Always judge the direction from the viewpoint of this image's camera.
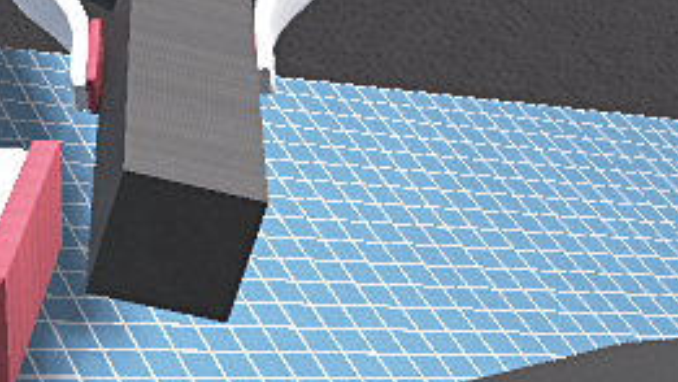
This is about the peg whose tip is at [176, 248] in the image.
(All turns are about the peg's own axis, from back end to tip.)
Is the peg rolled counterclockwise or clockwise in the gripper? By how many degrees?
clockwise, 20.9°
